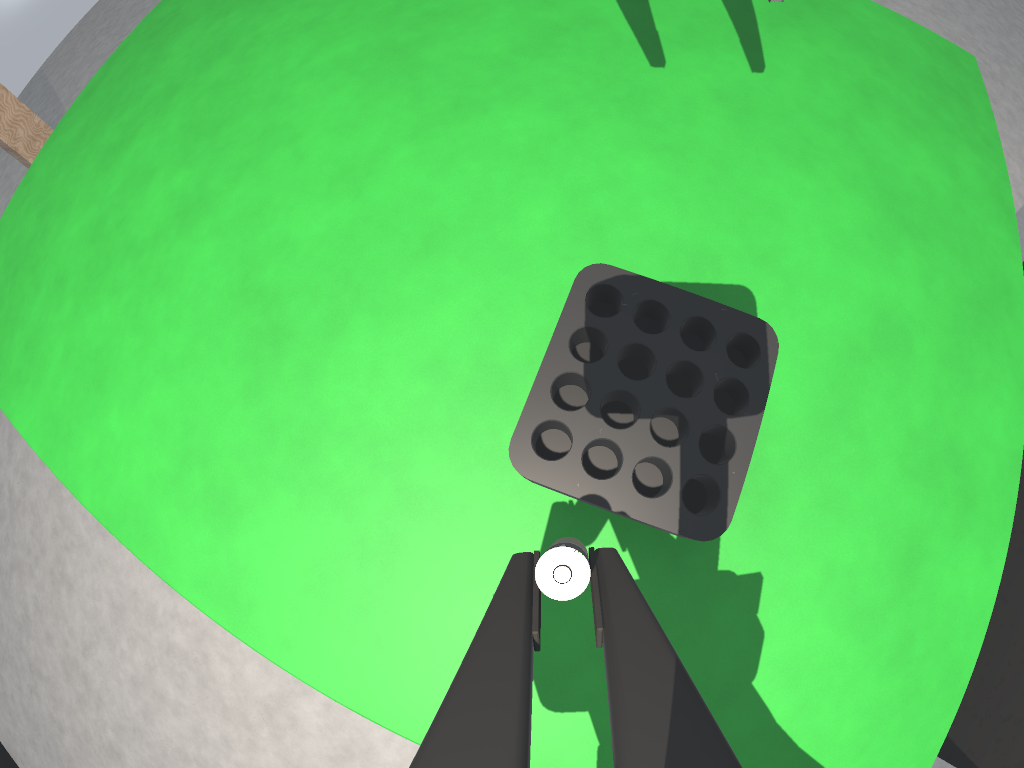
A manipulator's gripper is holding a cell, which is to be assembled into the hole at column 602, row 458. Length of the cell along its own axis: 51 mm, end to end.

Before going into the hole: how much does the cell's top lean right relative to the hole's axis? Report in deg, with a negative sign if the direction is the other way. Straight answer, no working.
-1
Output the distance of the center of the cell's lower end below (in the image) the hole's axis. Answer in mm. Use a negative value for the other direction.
+36
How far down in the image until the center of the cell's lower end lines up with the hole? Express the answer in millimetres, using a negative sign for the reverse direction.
-36
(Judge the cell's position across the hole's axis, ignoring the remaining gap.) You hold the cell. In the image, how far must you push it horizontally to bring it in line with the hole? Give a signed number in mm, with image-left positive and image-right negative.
-14 mm
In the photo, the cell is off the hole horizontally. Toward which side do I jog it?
The right side
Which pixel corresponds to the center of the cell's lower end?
[567, 556]
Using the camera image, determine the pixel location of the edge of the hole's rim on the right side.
[622, 458]
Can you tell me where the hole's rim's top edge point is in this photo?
[601, 439]
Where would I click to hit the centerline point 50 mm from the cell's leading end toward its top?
[562, 573]
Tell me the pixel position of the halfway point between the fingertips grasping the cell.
[564, 558]
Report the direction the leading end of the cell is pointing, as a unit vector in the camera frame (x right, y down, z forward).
[0.14, 0.25, 0.96]
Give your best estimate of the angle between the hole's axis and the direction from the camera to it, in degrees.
7°
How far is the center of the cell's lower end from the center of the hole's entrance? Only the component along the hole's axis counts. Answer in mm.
Hard to tell when looking along the axis: probably 3 to 24 mm. A look from the side would help.
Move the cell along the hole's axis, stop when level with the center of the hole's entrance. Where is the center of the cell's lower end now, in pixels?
[567, 554]
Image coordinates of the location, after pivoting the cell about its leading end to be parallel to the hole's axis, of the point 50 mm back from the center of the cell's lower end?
[567, 573]
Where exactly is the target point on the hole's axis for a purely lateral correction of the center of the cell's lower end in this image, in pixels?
[604, 455]
